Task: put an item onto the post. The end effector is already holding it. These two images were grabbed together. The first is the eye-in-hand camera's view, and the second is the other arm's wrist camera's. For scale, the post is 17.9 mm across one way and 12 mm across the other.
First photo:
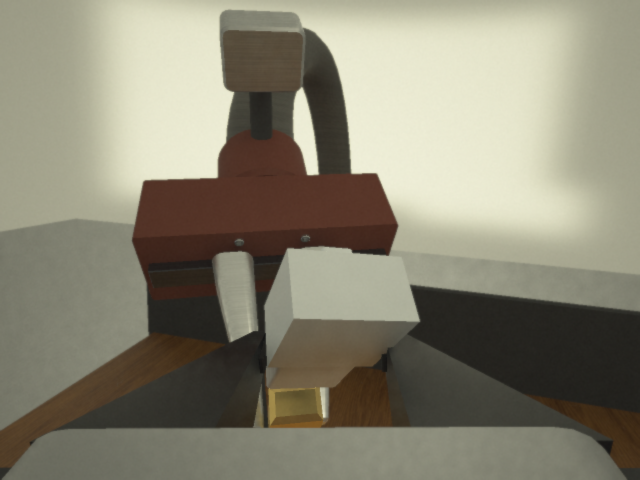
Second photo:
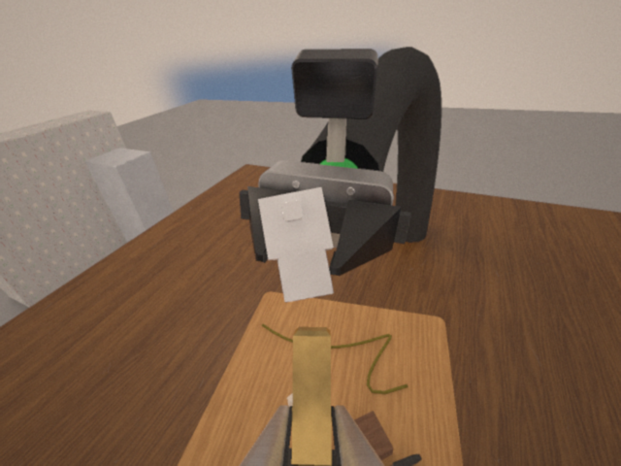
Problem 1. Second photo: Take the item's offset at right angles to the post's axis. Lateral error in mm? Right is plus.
-1 mm
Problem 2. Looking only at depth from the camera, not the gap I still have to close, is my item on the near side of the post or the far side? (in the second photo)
It's on the near side.
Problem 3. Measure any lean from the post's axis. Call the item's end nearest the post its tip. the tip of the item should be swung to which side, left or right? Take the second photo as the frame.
left
